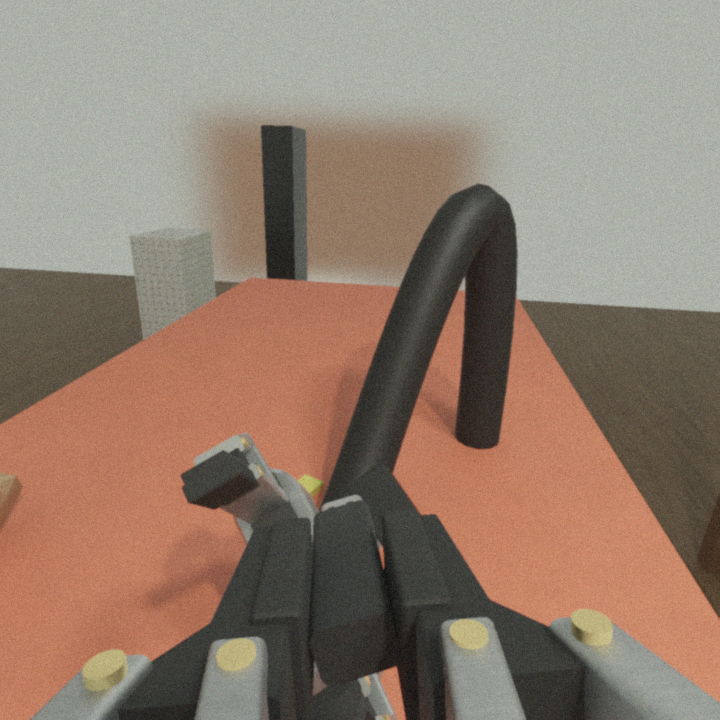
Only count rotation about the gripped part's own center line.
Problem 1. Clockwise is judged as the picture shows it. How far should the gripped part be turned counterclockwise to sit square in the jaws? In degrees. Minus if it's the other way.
-12.7
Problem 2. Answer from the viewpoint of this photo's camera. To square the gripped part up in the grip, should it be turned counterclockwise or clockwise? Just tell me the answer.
clockwise
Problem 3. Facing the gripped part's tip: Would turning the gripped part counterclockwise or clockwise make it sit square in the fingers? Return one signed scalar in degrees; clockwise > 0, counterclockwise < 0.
-12.7
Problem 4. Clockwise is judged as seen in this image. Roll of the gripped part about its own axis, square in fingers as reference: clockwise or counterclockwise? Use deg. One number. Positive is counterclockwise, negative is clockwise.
12.7
